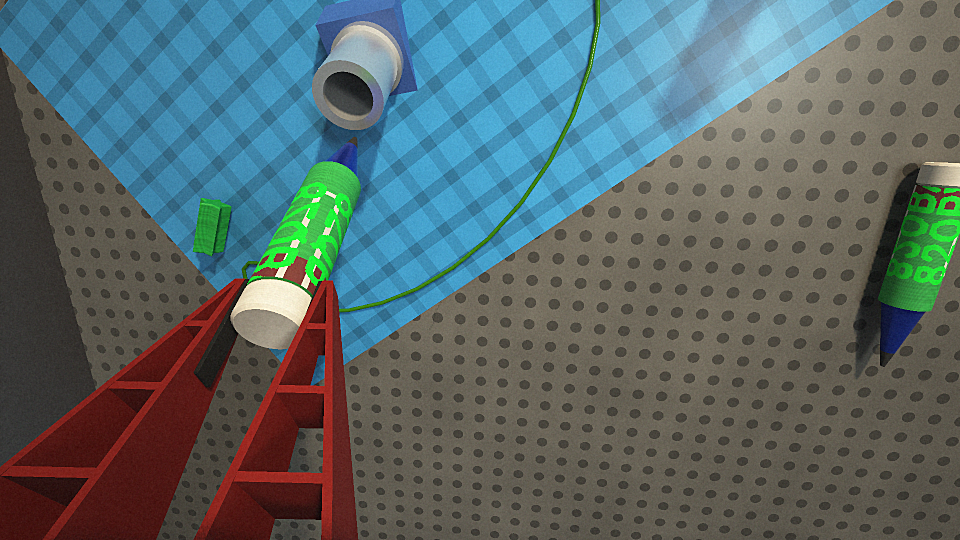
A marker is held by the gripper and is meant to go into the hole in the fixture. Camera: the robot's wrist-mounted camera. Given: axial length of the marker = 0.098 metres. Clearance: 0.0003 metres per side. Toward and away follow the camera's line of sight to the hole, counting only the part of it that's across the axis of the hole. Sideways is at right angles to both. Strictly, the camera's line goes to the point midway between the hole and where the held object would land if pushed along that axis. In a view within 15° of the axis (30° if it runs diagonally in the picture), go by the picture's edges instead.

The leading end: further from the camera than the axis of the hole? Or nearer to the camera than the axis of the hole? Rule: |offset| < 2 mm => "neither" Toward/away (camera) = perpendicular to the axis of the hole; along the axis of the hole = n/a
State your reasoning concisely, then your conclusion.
Leading end at (355, 138), hole at (348, 97)
Gap along the axis ≈ 3.0 mm
Pushed straight in, it lands at (356, 135)
Its miss has a component of 28.7 px further from the camera
Scale that way ≈ 2.16 px/mm
Offset = 28.7 / 2.16 = 13.3 mm
Answer: further

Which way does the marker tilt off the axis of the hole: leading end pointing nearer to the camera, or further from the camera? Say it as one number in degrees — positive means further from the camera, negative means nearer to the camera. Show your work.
If it were straight, the marker would be seen about 32° from end-on
It's seen about 32° from end-on
Its back end leans 32 - 32 = 0°
Answer: 0
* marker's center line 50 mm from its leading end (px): (321, 212)
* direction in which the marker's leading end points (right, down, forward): [0.02, -0.71, 0.71]
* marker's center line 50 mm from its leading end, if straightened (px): (321, 212)
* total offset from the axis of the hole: 16.2 mm
